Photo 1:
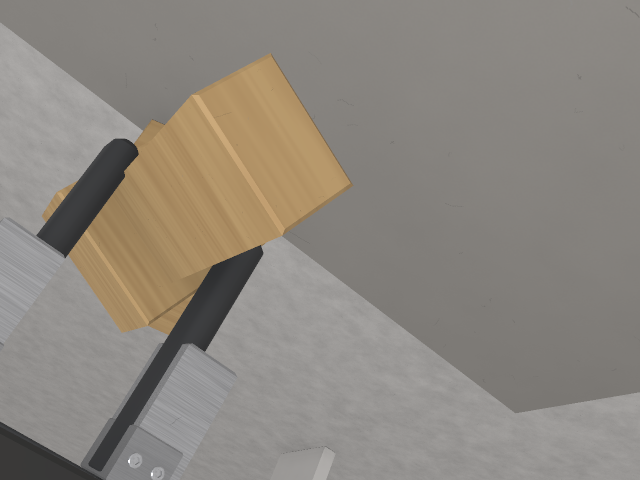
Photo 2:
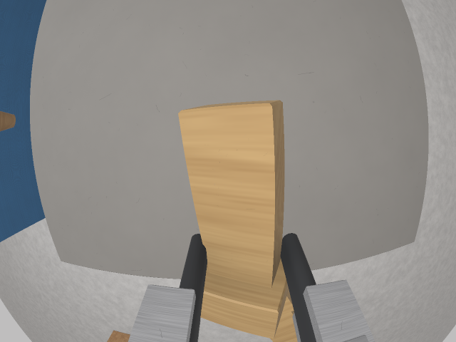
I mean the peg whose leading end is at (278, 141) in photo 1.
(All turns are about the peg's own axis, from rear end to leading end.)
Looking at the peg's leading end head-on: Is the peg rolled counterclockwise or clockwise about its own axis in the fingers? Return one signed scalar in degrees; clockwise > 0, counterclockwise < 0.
22

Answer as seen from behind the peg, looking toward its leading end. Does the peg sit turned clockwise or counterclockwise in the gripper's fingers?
Counterclockwise

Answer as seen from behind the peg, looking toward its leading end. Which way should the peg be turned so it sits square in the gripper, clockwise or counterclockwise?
Clockwise
